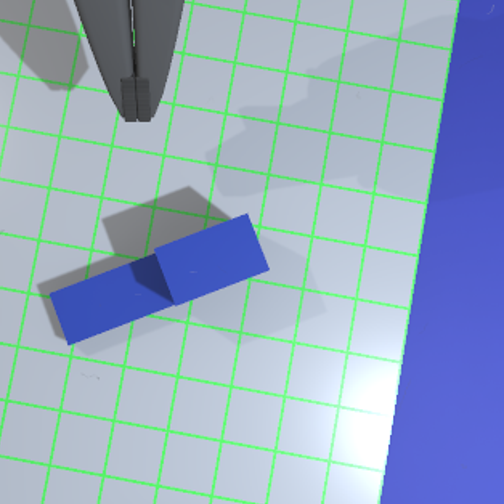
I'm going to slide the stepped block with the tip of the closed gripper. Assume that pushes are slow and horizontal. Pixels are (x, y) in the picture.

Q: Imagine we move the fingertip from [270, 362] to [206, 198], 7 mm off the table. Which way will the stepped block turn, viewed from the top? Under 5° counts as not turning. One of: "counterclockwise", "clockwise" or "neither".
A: counterclockwise
